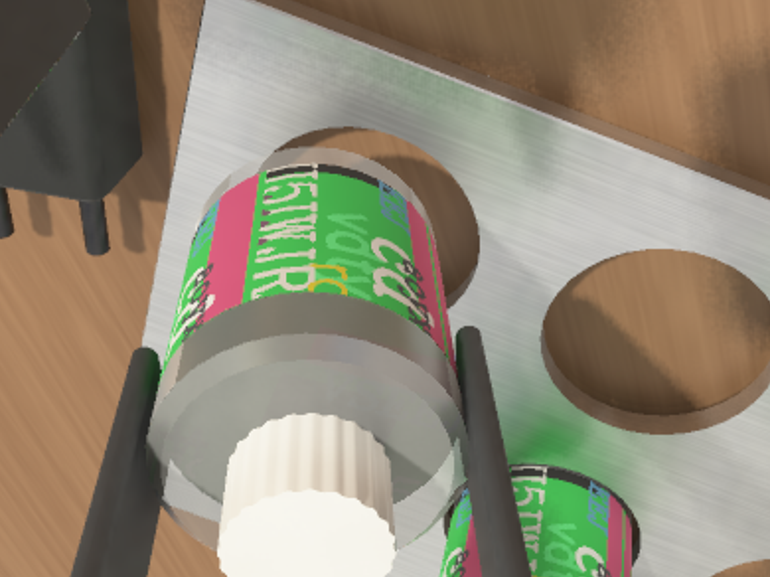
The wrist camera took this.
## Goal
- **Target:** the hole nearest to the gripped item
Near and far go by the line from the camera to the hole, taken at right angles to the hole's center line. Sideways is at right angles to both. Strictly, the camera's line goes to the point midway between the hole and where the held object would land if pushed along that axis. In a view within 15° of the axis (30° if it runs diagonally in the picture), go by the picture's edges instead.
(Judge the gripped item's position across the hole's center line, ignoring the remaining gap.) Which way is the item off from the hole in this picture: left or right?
left
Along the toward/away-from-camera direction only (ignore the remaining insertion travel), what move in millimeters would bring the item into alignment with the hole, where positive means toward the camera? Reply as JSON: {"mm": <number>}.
{"mm": -4}
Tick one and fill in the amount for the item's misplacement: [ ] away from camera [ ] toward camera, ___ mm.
Toward camera, 4 mm
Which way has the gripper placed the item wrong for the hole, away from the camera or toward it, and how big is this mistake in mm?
Toward the camera, 4 mm.
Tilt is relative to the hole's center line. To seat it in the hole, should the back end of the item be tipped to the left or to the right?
left
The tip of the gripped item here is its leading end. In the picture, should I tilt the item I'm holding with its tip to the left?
No
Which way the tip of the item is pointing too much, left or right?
It points too much to the left.
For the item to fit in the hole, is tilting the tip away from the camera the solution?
No
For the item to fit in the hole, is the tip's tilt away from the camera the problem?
Yes
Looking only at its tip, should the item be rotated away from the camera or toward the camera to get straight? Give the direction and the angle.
Toward the camera, 8°
